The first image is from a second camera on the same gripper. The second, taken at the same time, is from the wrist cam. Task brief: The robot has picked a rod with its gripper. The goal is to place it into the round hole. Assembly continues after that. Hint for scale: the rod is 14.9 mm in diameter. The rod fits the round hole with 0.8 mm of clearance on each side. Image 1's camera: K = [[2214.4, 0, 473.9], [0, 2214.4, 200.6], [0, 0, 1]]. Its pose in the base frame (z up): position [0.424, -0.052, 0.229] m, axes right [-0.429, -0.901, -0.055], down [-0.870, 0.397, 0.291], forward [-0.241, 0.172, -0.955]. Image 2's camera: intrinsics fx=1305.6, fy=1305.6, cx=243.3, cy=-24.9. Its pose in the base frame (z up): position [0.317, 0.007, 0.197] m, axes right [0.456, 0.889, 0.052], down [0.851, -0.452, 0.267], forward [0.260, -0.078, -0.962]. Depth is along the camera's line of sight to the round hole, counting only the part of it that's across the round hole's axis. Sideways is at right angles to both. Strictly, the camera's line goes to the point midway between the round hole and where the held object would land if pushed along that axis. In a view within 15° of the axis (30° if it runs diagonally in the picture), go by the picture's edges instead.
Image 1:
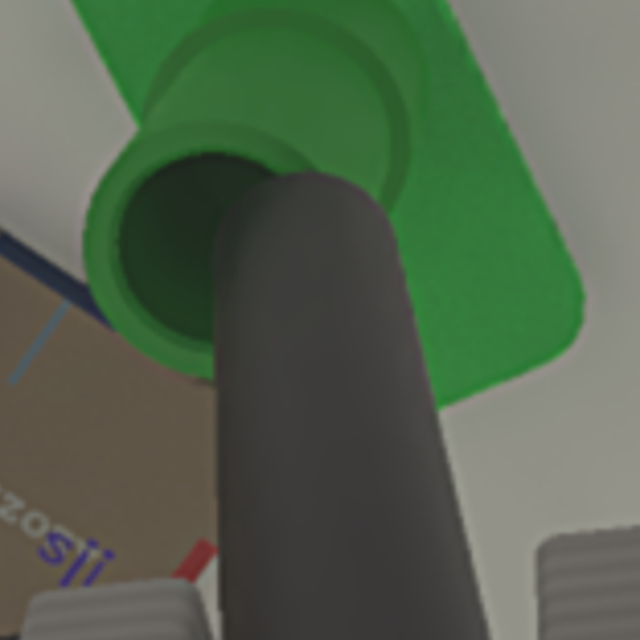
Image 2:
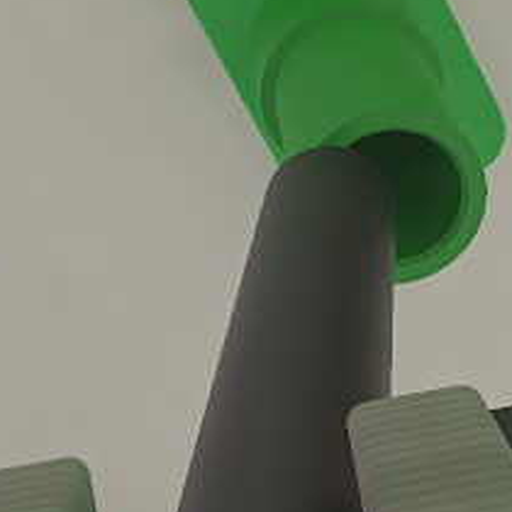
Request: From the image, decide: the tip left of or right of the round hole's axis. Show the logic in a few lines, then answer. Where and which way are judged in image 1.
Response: Tip at [305, 258], round hole at [216, 252]
Gap along the axis ≈ 1.5 mm
Pushed straight in, it lands at [308, 253]
Its miss has a component of 83.4 px right
Scale that way ≈ 12.41 px/mm
Offset = 83.4 / 12.41 = 6.7 mm
Final answer: right
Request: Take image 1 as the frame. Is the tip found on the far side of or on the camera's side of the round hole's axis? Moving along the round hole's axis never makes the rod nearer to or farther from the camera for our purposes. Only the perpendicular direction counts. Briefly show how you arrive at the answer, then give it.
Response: Image 1: tip at [305, 258], round hole at [216, 252]
Image 2: tip at [329, 208], round hole at [392, 199]
Let g be the gap along the axis, d the offset away from image 1's camera, and s the offset to the right in image 1
s ≈ 6.7 mm
In image 1 it looks -2.8 mm out along the axis: 0.35 g + 0.93 d - 0.05 s = -2.8
In image 2 it looks -1.4 mm out along the axis: 0.45 g - 0.64 d - 0.62 s = -1.4
Solving: g = 1.5 mm, d = -3.2 mm
Final answer: camera's side
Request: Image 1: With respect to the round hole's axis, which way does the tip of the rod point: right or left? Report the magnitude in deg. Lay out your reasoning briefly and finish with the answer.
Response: Tip at [305, 258]
50 mm back along its center line: [345, 568]
If it were straight, that would be at [197, 528]
The difference has a component of 151.1 px right
At about 16.99 px/mm, that's 151.1 / 16.99 = 8.9 mm
Its tail end leans asin(8.9 / 50) = 10° that way, so its tip points left
Final answer: left, 10 degrees
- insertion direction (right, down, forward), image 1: [0.05, -0.29, 0.96]
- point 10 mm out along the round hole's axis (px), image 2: [407, 239]
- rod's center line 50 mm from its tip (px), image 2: [291, 462]
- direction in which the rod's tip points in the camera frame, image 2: [0.12, -0.22, 0.97]
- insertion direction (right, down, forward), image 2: [-0.05, -0.27, 0.96]
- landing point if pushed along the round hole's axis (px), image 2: [328, 202]
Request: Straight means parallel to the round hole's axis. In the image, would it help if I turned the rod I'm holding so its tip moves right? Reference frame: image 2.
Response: No
